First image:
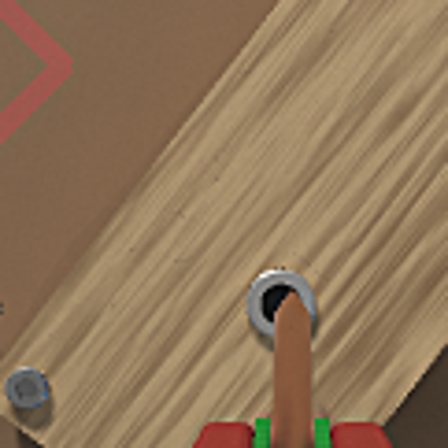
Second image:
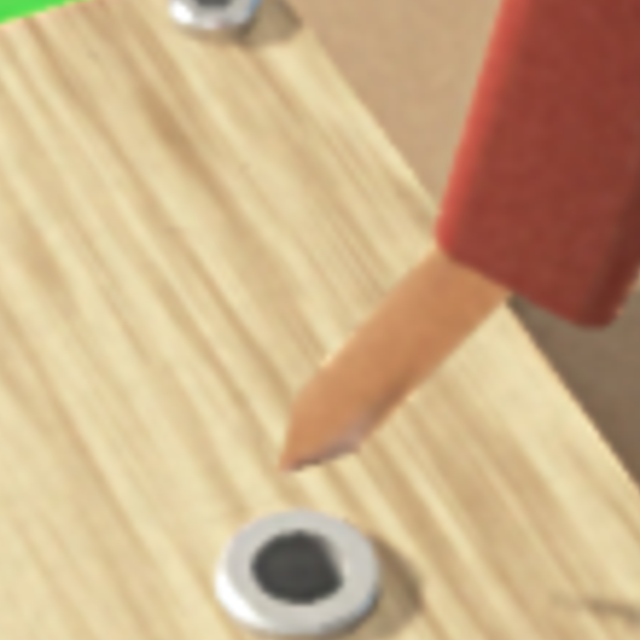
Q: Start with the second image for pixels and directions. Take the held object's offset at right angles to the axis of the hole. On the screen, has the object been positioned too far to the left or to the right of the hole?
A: It has been positioned too far to the left.

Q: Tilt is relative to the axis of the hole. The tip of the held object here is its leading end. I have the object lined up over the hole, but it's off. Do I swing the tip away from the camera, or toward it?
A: Toward the camera.

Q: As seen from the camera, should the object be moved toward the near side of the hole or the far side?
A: near

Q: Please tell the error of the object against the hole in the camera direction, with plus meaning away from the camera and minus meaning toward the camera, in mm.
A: +1.7 mm

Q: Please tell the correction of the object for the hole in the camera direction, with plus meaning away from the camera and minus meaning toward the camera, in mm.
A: -1.7 mm

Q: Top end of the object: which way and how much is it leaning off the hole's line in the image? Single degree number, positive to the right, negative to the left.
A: 22°

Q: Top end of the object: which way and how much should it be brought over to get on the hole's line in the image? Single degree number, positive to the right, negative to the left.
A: -22°
